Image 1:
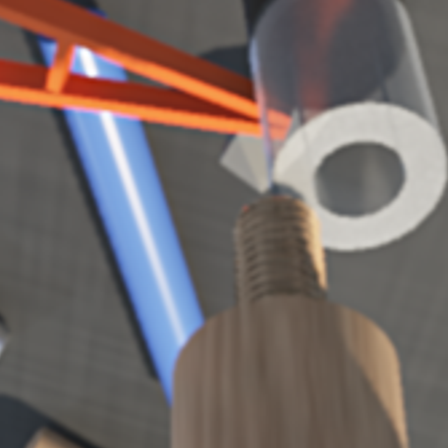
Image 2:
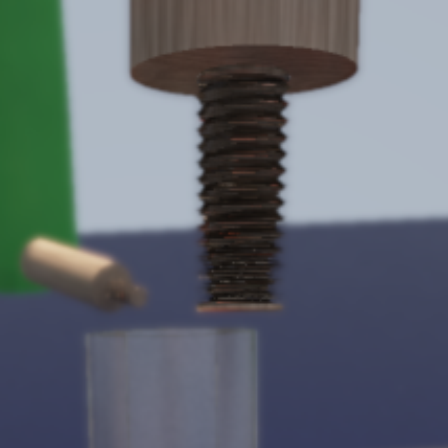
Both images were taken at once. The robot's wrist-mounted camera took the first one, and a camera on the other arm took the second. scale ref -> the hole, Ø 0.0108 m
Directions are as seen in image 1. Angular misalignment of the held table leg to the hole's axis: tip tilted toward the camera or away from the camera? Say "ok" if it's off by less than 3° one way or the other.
ok
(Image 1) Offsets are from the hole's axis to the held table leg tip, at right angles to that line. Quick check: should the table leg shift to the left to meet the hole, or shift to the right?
It should shift to the right.
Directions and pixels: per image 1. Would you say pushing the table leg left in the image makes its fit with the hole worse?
Yes
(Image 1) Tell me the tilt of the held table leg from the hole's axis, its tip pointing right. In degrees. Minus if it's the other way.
4
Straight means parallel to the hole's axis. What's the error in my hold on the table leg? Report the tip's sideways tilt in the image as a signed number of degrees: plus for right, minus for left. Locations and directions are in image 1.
4°
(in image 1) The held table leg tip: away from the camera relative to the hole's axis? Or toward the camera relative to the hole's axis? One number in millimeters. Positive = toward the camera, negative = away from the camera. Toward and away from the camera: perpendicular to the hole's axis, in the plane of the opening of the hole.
-2.9
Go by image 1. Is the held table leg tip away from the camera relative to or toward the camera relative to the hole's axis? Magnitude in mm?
2.9 mm away
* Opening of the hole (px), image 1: (358, 180)
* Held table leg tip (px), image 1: (276, 228)
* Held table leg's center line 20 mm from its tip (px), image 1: (283, 354)
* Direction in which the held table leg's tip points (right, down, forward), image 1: [-0.03, -0.82, 0.58]
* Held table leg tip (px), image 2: (239, 311)
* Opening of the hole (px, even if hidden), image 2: (170, 332)
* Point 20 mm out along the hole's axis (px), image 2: (167, 151)
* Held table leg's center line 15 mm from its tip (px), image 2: (241, 164)
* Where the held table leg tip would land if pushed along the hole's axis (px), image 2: (239, 327)
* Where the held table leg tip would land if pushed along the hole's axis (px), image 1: (275, 218)
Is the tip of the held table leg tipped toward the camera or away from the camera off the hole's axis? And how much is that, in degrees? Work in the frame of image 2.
4° away
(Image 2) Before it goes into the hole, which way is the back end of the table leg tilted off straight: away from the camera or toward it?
The back end is tilted 4° toward the camera.
